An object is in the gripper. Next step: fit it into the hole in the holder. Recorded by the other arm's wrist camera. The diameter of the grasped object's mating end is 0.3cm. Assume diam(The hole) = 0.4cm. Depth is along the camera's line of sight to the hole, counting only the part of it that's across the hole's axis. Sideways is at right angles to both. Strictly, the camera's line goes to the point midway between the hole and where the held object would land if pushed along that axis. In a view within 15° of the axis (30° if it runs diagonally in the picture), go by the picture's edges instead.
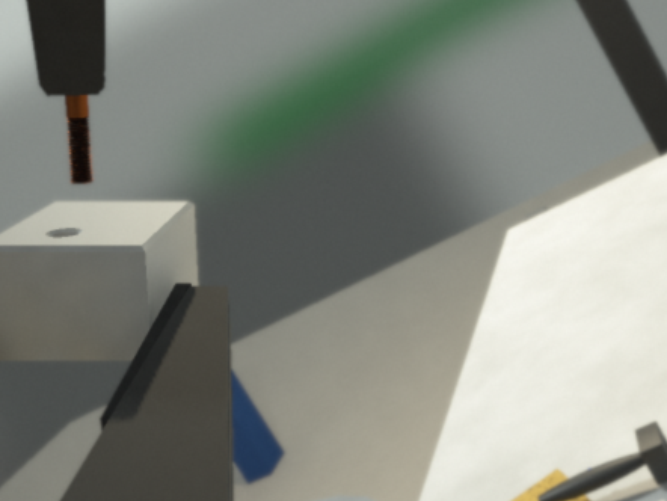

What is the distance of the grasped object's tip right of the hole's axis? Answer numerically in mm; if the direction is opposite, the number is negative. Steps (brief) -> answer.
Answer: Tip at (81, 182), hole at (64, 232)
Gap along the axis ≈ 7.9 mm
Pushed straight in, it lands at (85, 238)
Its miss has a component of 21.2 px right
Scale that way ≈ 7.75 px/mm
Offset = 21.2 / 7.75 = 2.7 mm
Answer: 2.7
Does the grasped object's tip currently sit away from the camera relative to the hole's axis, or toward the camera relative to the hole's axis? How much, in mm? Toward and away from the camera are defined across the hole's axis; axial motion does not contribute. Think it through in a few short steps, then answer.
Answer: Tip at (81, 182), hole at (64, 232)
Gap along the axis ≈ 7.9 mm
Pushed straight in, it lands at (85, 238)
Its miss has a component of 7.8 px toward the camera
Scale that way ≈ 1.82 px/mm
Offset = 7.8 / 1.82 = 4.3 mm
Answer: 4.3 mm toward
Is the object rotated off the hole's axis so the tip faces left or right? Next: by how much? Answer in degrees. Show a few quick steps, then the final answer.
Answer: Tip at (81, 182)
10 mm back along its center line: (77, 108)
If it were straight, that would be at (76, 108)
The difference has a component of 0.8 px right
At about 8.03 px/mm, that's 0.8 / 8.03 = 0.1 mm
Its back end leans asin(0.1 / 10) = 1° that way, so its tip points left
Answer: 1 degree left
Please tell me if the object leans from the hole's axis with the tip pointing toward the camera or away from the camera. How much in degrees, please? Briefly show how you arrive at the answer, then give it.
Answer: Tip at (81, 182)
10 mm back along its center line: (77, 108)
If it were straight, that would be at (76, 108)
The difference has a component of 0.0 px toward the camera
At about 0.91 px/mm, that's 0.0 / 0.91 = 0.0 mm
Its back end leans asin(0.0 / 10) = 0° that way
Answer: 0 degrees
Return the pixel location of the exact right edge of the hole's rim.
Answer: (79, 231)
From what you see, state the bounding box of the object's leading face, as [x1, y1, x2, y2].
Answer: [69, 179, 93, 184]
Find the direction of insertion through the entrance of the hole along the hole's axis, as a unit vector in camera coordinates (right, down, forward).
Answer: [0.00, 0.98, 0.19]
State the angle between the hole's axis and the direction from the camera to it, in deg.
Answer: 76
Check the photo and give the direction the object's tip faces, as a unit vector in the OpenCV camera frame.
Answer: [-0.01, 0.98, 0.18]
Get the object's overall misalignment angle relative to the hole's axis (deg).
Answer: 1
